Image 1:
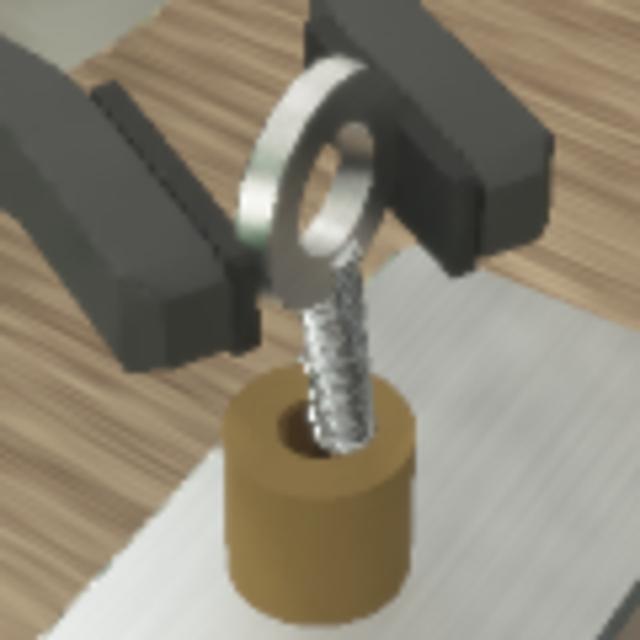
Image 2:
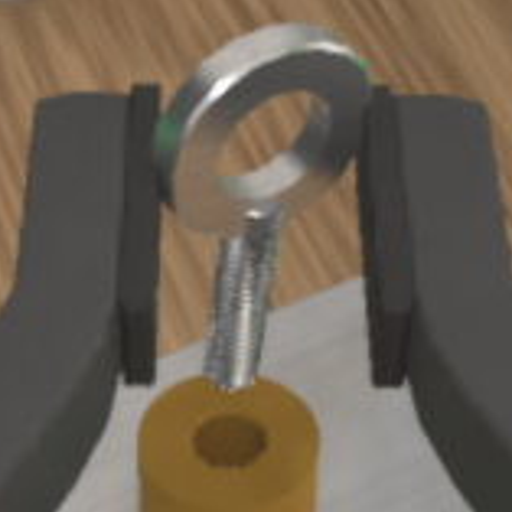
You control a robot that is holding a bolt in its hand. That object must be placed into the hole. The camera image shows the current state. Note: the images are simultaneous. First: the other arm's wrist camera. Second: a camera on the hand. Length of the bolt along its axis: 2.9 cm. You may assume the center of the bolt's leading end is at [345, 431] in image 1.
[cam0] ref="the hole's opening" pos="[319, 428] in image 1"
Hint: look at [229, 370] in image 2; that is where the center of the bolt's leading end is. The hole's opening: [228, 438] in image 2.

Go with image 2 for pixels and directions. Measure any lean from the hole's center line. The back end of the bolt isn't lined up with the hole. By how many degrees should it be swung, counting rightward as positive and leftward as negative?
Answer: -5.1°
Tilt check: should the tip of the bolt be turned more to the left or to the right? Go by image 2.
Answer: right
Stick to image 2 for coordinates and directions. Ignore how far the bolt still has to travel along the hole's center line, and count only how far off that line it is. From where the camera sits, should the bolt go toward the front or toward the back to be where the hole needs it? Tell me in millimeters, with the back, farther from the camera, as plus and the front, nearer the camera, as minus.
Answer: -4 mm
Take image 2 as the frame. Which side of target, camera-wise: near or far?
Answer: Far.
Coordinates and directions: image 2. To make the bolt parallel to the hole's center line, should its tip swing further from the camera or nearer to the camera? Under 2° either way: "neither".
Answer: neither
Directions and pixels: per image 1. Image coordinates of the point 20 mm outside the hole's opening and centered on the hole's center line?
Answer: [320, 192]
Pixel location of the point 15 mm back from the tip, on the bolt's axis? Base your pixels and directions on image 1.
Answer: [327, 261]
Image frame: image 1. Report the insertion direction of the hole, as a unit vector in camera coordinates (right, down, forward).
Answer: [-0.03, 0.75, 0.66]
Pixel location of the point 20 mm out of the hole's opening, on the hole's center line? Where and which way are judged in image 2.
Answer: [232, 222]
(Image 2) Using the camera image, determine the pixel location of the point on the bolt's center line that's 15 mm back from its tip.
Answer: [253, 210]
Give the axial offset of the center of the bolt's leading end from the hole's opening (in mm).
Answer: 3
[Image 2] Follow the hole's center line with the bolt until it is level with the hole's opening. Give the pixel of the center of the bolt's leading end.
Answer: [229, 399]
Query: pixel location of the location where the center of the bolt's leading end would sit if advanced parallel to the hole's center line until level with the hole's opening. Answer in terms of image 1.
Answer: [344, 463]
